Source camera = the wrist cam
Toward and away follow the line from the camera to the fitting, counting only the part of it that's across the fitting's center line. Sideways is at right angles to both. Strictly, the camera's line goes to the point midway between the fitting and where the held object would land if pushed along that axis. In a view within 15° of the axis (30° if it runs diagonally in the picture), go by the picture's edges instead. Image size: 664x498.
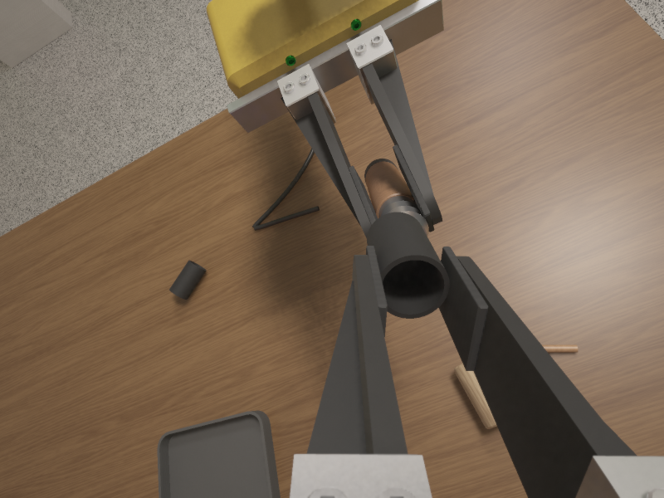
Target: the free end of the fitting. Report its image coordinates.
(408, 238)
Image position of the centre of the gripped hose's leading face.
(395, 238)
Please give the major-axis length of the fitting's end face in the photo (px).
37 px
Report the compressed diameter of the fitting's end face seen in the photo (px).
33 px
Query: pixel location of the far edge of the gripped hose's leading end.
(404, 262)
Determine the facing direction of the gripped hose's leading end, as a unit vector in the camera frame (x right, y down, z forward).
[-0.01, -0.43, 0.90]
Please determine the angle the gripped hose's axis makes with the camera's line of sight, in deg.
25 degrees
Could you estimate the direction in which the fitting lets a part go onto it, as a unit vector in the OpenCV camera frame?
[-0.01, -0.43, 0.90]
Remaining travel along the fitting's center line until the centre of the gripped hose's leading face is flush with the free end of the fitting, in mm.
2 mm
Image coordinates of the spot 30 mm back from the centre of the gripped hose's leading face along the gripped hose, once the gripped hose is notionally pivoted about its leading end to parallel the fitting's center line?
(409, 277)
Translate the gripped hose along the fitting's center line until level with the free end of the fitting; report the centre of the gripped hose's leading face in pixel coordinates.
(394, 236)
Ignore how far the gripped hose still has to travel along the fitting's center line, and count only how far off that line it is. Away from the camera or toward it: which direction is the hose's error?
Toward the camera.
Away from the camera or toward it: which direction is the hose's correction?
Away from the camera.
